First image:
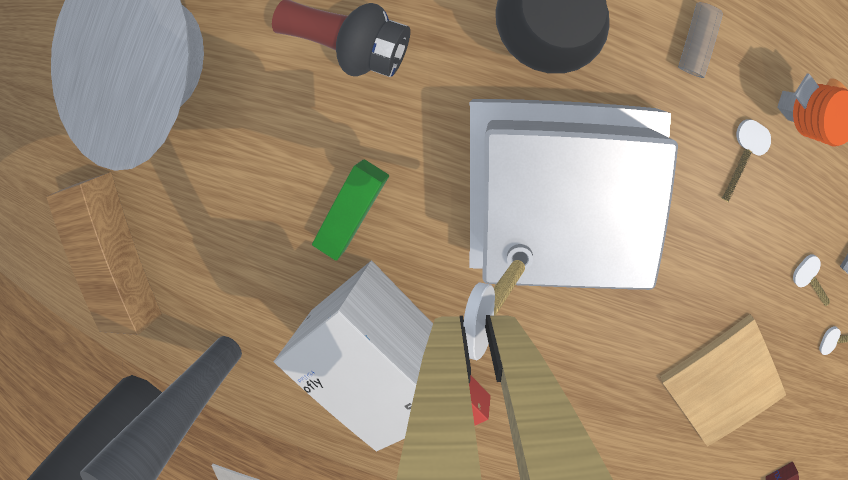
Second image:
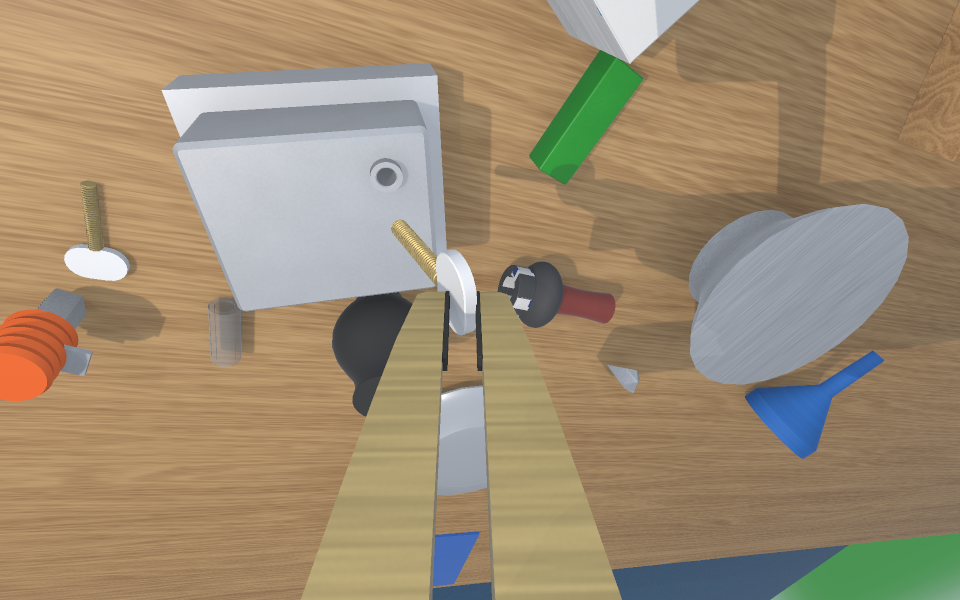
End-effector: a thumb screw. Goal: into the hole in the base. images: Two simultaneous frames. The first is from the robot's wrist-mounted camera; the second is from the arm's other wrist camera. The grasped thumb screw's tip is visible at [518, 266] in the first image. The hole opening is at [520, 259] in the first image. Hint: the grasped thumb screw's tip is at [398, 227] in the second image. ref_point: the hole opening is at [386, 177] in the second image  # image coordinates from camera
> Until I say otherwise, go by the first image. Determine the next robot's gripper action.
Swing the thumb screw's tail end 17.2° right, pivoting on its leading end. Shift the thumb screw 0.8 mm right and 6.6 mm away from the camera. Then push it straight in.
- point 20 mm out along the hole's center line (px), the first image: [521, 285]
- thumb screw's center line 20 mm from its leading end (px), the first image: [498, 295]
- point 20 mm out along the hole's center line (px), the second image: [390, 207]
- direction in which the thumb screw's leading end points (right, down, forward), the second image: [-0.49, -0.54, 0.68]
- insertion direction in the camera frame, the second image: [-0.21, -0.61, 0.77]
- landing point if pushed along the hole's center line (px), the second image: [394, 196]
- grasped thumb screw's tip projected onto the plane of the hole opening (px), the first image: [517, 243]
